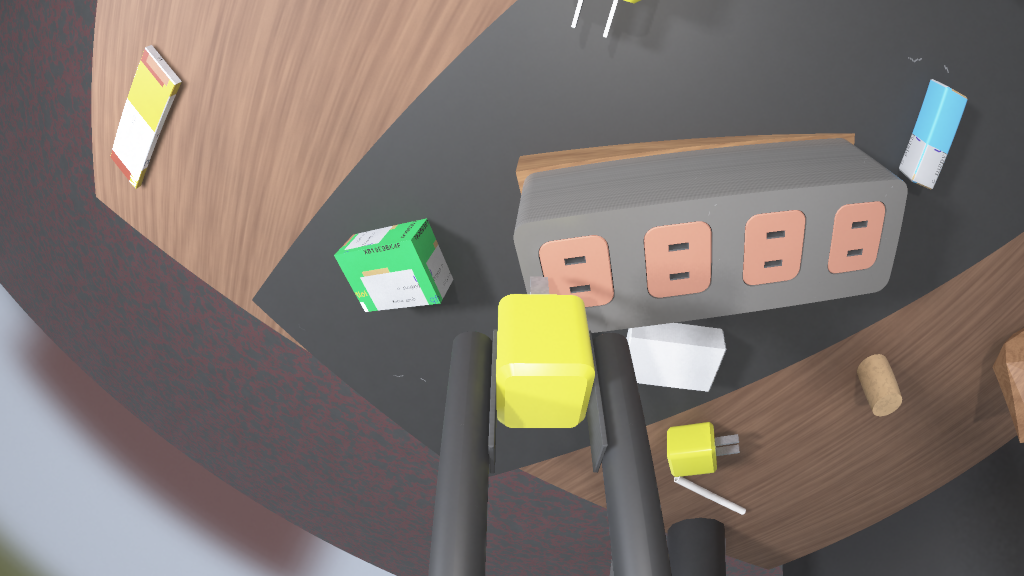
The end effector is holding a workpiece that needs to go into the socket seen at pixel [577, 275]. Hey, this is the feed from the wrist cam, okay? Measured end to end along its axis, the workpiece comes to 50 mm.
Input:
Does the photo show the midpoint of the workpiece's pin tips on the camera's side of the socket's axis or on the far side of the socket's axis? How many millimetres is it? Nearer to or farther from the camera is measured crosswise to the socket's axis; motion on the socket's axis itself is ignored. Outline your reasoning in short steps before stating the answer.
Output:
Tip at (537, 291), socket at (577, 275)
Gap along the axis ≈ 5.4 mm
Pushed straight in, it lands at (538, 282)
Its miss has a component of 8.5 px away from the camera
Scale that way ≈ 2.23 px/mm
Offset = 8.5 / 2.23 = 3.8 mm
So: far side, 3.8 mm
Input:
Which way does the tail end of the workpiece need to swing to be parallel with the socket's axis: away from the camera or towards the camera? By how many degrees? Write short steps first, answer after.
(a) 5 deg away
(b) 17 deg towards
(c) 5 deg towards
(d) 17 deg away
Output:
If it were straight, the workpiece would be seen about 36° from end-on
It's seen about 41° from end-on
Its tail end leans 41 - 36 = 5° away from the camera, so its tip points towards the camera
So: c
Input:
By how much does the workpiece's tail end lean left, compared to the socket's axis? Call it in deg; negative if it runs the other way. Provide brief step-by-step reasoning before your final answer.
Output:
Tip at (537, 291)
30 mm back along its center line: (541, 353)
If it were straight, that would be at (533, 346)
The difference has a component of 8.3 px right
At about 3.16 px/mm, that's 8.3 / 3.16 = 2.6 mm
Its tail end leans asin(2.6 / 30) = 5° that way, so its tip points left
So: -5
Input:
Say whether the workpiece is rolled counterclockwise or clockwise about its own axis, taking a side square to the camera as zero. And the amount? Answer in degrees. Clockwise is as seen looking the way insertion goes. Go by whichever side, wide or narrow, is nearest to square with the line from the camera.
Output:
clockwise, 5 deg
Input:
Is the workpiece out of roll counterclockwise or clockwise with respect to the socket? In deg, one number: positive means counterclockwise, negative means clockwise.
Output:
-14
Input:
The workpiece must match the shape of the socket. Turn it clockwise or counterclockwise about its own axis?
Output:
counterclockwise
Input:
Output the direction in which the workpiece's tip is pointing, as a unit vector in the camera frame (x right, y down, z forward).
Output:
[0.00, -0.65, 0.76]
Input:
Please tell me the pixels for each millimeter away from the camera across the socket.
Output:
2.3
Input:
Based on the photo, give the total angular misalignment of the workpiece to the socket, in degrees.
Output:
7 deg
